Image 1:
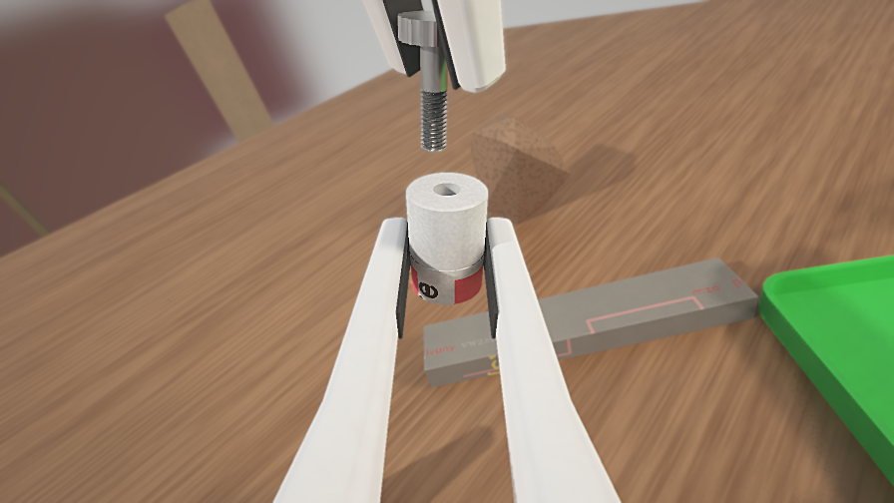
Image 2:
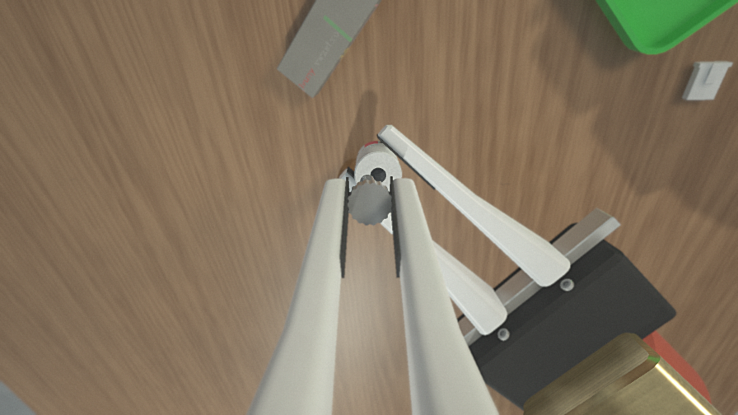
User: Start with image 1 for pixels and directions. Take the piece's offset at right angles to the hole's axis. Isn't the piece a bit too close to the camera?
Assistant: No
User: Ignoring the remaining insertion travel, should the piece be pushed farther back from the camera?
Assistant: No.
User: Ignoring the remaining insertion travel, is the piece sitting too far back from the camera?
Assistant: Yes.
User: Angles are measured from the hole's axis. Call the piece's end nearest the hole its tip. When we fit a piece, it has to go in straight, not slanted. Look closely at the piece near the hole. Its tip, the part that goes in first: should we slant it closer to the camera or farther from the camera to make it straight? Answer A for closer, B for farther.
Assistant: A
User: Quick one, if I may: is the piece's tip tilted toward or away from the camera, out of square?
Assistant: Away
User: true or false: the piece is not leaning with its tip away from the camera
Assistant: false
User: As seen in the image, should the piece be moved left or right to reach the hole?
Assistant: Right
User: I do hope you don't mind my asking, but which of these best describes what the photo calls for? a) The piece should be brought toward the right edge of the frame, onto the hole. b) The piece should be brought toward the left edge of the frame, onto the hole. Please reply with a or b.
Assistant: a
